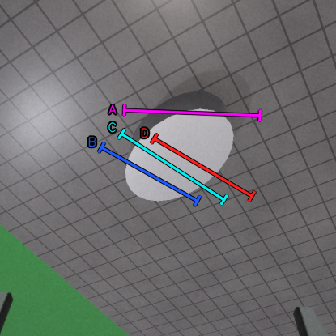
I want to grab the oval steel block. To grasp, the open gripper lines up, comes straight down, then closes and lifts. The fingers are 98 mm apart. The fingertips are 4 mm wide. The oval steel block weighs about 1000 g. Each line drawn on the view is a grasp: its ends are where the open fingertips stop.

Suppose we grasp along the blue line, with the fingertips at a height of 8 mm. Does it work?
No.
